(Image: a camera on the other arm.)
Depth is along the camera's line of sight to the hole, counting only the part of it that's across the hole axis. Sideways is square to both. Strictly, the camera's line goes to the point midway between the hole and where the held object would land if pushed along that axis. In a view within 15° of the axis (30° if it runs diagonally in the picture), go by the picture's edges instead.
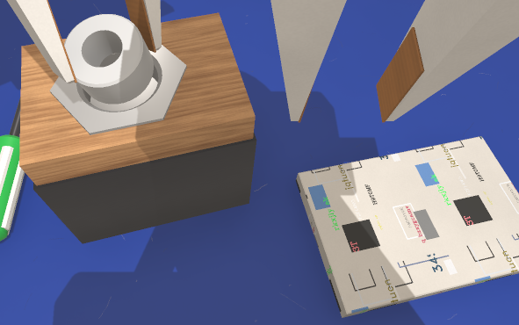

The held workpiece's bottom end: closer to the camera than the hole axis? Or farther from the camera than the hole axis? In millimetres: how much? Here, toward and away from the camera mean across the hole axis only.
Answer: 0.0 mm

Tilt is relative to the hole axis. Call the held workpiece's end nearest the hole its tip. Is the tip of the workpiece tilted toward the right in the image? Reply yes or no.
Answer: yes

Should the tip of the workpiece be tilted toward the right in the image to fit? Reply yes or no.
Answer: no

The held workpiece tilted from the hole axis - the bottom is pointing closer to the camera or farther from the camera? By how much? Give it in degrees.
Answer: Farther, 14°

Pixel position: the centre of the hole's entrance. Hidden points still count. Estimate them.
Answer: (119, 77)

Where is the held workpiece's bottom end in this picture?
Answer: (117, 69)

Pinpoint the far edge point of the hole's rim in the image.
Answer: (111, 51)

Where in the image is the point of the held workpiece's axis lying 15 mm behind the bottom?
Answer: (106, 54)

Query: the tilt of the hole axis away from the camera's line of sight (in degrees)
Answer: 41°

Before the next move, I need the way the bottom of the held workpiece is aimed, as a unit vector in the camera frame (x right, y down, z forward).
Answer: [0.04, 0.31, 0.95]

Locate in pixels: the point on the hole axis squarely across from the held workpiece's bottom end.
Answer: (117, 69)

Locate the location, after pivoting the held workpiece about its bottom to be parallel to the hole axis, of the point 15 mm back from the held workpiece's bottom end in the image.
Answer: (109, 45)

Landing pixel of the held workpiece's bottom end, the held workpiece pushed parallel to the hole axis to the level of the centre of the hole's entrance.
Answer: (119, 77)
